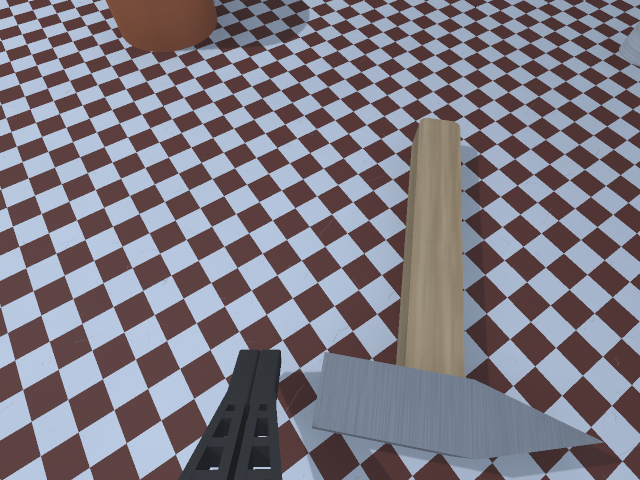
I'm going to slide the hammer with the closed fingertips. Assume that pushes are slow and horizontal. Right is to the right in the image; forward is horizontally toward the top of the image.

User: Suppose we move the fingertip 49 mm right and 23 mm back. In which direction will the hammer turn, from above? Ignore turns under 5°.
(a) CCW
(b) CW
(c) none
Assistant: a

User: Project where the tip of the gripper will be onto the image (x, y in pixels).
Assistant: (374, 413)

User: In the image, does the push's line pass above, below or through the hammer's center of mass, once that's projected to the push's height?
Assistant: Below it
